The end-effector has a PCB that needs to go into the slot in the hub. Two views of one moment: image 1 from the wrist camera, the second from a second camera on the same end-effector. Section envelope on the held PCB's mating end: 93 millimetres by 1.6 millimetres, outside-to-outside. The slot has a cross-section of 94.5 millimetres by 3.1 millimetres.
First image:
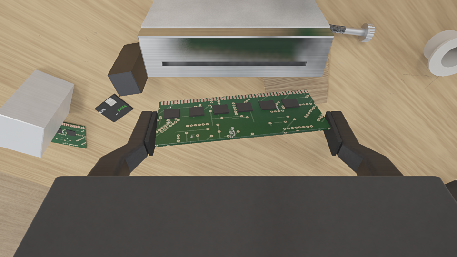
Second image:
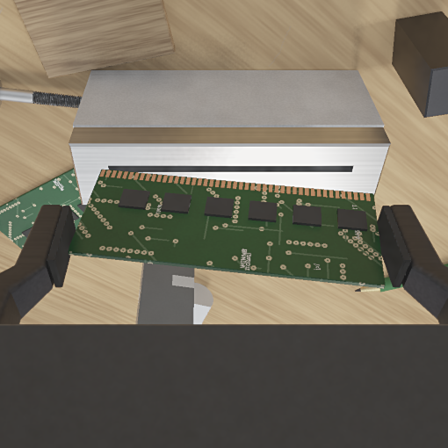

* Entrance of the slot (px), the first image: (234, 63)
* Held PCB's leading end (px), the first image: (234, 96)
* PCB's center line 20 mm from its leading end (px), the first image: (240, 115)
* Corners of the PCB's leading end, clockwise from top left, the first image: (162, 101), (302, 89), (302, 91), (163, 103)
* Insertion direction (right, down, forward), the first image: [0.00, -0.70, 0.71]
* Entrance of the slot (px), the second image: (230, 169)
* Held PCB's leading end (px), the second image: (234, 182)
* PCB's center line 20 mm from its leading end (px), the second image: (227, 224)
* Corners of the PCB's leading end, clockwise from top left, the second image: (108, 169), (366, 192), (365, 196), (108, 172)
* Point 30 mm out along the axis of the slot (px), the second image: (234, 221)
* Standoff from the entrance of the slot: 21.4 mm
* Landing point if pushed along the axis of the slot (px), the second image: (231, 146)
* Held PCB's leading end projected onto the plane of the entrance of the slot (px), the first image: (234, 76)

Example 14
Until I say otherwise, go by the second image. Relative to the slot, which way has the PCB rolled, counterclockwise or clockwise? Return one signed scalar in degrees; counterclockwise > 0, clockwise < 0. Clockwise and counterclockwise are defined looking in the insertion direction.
0

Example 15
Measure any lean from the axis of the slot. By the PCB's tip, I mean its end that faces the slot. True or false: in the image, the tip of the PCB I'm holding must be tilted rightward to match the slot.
False

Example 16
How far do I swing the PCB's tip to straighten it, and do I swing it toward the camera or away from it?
3°, away from the camera

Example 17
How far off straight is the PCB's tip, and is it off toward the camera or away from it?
3°, toward the camera

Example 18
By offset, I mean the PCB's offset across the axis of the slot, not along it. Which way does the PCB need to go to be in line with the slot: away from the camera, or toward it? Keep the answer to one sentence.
It needs to go away from the camera.

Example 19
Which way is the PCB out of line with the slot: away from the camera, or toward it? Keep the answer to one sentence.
It is out of line toward the camera.
